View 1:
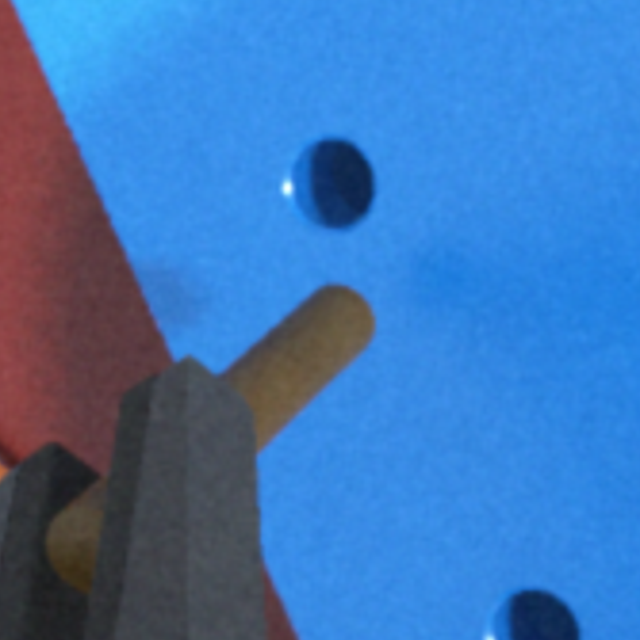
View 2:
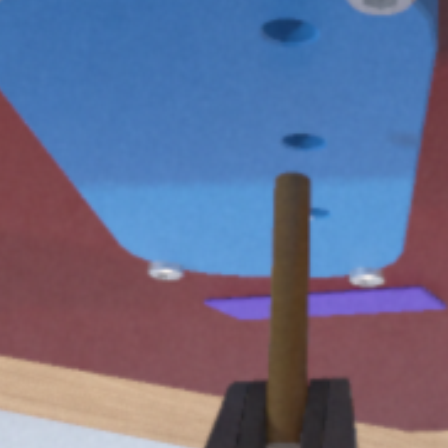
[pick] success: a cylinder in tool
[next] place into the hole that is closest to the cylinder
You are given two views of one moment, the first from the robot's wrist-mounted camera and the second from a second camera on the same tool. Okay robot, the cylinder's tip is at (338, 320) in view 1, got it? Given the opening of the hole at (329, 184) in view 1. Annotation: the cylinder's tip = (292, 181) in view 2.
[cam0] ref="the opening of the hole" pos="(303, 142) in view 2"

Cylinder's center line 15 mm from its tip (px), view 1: (225, 425)
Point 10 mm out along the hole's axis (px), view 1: (251, 208)
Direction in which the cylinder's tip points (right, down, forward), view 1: [0.40, -0.33, 0.85]
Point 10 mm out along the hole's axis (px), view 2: (299, 226)
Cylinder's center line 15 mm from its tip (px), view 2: (289, 311)
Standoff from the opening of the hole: 7 mm
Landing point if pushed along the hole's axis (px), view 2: (295, 118)
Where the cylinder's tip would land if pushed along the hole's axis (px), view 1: (391, 298)

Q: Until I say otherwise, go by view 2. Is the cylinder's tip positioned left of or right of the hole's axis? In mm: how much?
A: 1 mm left

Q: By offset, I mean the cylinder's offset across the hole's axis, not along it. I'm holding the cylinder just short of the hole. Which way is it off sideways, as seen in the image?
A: Left.

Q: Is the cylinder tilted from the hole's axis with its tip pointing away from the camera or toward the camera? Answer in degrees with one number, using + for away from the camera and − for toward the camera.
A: 9

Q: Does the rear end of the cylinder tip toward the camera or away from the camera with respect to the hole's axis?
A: Toward

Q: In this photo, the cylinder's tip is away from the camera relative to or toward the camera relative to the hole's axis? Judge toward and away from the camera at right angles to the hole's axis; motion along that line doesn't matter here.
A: Toward

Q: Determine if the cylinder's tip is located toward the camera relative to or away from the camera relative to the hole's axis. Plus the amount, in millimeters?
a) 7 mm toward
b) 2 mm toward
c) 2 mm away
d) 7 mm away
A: a

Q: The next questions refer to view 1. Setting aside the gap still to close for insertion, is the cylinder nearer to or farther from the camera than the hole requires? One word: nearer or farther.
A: nearer
